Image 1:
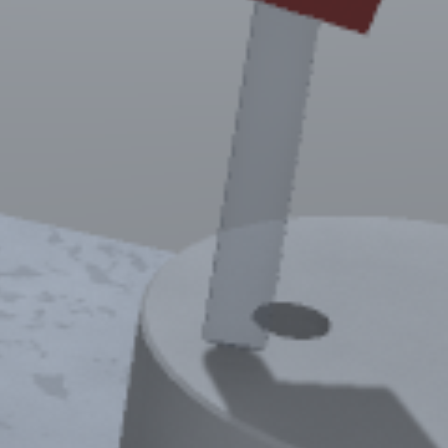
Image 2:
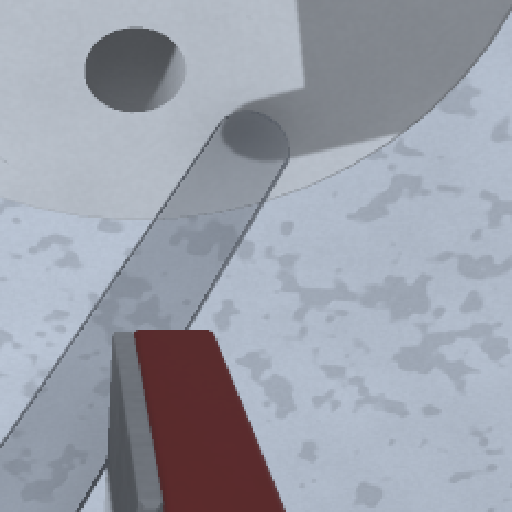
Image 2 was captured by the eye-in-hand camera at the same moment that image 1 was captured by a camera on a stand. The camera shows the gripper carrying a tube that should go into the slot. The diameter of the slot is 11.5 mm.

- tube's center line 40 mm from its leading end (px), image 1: (279, 56)
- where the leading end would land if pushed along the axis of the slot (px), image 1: (231, 356)
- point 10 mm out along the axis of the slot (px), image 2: (136, 120)
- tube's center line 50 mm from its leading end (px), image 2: (73, 424)

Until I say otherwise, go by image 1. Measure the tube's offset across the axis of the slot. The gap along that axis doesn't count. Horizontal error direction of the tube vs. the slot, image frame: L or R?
L
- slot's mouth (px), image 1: (291, 320)
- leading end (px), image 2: (254, 141)
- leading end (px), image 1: (233, 345)
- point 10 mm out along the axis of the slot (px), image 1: (303, 258)

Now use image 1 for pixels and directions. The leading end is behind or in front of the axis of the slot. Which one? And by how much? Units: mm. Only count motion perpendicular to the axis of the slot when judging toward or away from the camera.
in front, 14 mm

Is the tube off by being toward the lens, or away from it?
Toward the lens, 14 mm.
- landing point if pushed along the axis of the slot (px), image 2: (253, 132)

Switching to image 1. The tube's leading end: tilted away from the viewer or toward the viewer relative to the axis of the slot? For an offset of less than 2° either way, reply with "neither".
toward
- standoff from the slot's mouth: 2 mm
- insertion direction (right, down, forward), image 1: [-0.08, 0.84, 0.53]
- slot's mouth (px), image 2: (134, 70)
